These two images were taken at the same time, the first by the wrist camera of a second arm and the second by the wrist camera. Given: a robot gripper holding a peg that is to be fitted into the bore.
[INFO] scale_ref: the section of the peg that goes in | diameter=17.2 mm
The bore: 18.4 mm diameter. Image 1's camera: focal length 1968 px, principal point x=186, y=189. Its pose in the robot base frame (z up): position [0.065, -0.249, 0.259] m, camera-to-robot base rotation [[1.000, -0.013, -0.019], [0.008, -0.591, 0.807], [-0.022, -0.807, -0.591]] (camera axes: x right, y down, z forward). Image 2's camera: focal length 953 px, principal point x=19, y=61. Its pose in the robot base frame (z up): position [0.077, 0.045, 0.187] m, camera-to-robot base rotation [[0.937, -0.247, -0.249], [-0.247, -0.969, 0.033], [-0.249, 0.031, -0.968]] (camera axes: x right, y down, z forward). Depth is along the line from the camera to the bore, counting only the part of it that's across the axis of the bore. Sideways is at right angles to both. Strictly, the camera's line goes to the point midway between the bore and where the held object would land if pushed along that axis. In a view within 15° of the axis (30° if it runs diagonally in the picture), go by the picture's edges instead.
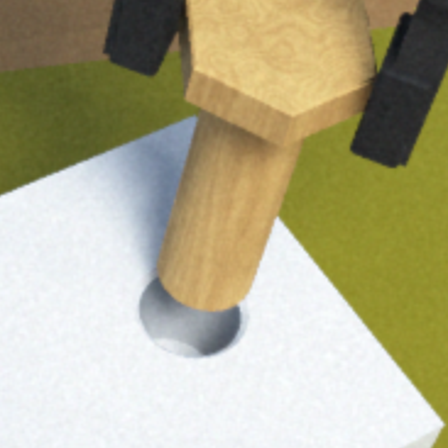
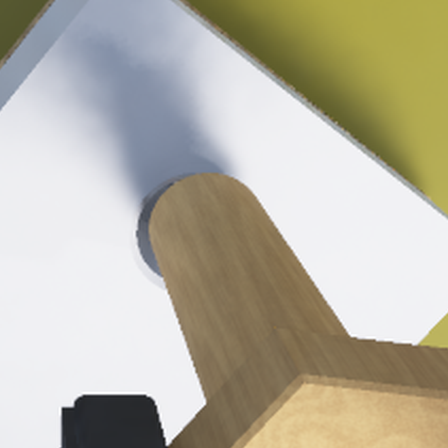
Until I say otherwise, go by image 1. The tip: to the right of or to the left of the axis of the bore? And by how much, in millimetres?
Right, 0.4 mm
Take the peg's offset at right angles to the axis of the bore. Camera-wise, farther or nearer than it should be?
Farther
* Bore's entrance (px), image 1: x=191, y=308
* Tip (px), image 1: x=205, y=270
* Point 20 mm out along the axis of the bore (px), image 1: x=212, y=242
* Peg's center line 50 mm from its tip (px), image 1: x=264, y=86
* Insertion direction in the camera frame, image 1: [-0.17, 0.60, 0.78]
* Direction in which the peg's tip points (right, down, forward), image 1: [-0.17, 0.60, 0.78]
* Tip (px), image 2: x=206, y=227
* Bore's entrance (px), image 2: x=196, y=235
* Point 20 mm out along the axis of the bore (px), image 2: x=224, y=297
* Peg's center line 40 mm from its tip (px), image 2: x=283, y=381
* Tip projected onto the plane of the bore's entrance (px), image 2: x=197, y=210
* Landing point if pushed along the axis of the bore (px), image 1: x=199, y=291
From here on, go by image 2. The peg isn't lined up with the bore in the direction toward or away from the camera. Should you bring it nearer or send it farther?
Farther
